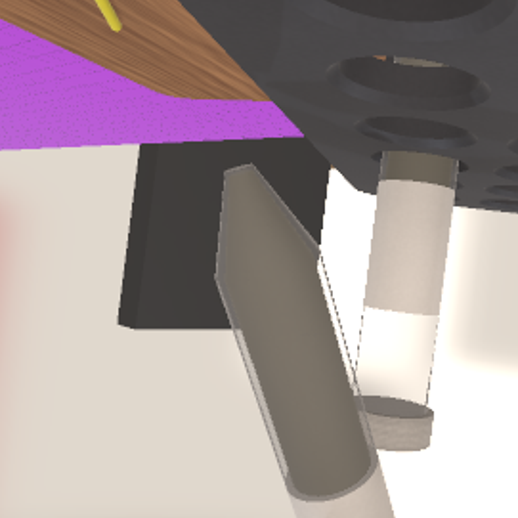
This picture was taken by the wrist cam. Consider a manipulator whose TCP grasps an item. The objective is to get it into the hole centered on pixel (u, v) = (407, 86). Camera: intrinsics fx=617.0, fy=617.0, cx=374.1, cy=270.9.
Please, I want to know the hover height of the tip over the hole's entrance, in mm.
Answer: 11.9 mm
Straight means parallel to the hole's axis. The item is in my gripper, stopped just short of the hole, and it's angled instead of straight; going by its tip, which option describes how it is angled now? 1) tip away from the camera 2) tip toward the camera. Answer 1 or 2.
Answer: 2
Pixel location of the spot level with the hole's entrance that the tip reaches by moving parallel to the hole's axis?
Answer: (249, 86)
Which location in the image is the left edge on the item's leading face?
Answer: (225, 171)
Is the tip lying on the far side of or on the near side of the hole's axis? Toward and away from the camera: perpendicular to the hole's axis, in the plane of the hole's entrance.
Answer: Far side
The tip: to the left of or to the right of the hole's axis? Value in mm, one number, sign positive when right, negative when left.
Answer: -21.4
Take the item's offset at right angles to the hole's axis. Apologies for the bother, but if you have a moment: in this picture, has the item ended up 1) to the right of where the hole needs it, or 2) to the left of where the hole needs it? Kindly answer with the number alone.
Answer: 2
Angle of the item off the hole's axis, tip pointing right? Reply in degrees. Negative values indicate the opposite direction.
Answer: -22.4
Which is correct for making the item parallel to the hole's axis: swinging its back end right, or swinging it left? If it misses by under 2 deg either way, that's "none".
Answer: Left
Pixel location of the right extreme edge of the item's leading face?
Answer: (252, 164)
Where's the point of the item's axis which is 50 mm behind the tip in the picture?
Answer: (327, 453)
